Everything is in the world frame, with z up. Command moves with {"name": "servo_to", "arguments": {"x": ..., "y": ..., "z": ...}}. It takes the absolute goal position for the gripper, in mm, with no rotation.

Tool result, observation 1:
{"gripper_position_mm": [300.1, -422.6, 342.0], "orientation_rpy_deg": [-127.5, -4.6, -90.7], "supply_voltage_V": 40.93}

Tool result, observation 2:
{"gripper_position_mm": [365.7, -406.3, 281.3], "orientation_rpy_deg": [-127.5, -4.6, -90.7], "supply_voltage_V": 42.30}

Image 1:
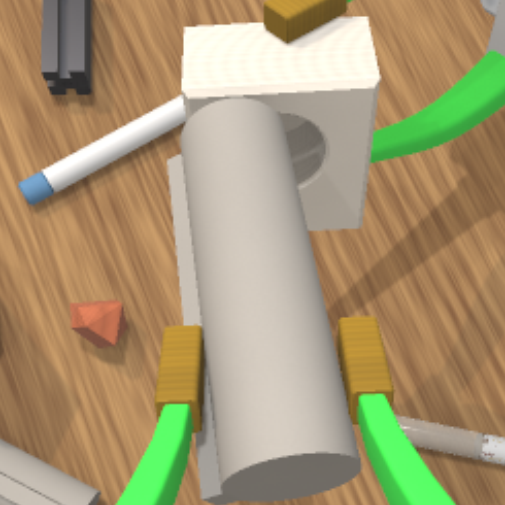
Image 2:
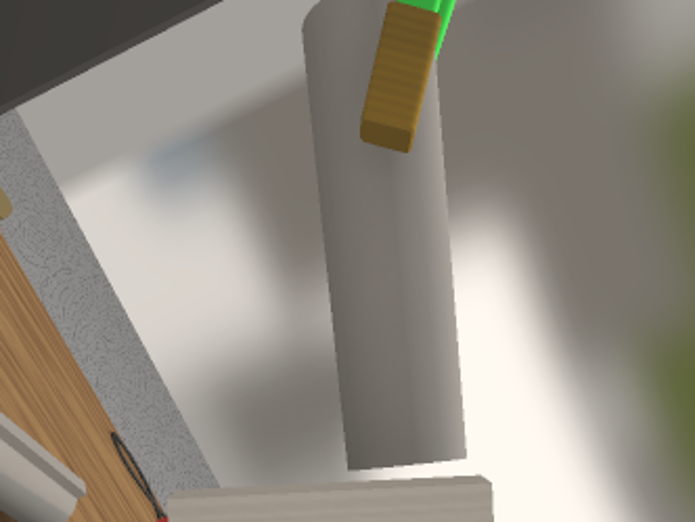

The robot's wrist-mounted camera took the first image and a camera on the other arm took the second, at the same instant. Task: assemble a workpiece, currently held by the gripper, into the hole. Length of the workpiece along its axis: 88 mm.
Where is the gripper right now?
[365.7, -406.3, 281.3]

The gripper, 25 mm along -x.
{"name": "servo_to", "arguments": {"x": 340.7, "y": -406.3, "z": 281.3}}
